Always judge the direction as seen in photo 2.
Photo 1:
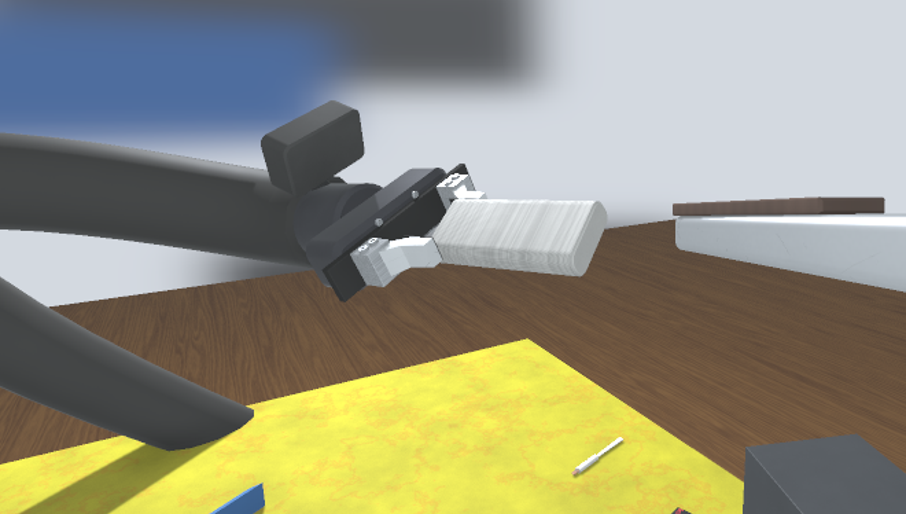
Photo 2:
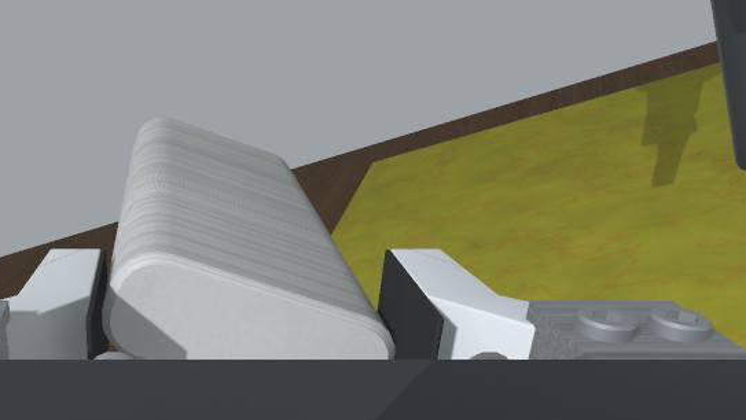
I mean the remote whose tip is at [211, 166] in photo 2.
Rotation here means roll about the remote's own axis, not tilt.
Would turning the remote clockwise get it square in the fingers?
No
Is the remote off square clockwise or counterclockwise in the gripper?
Clockwise
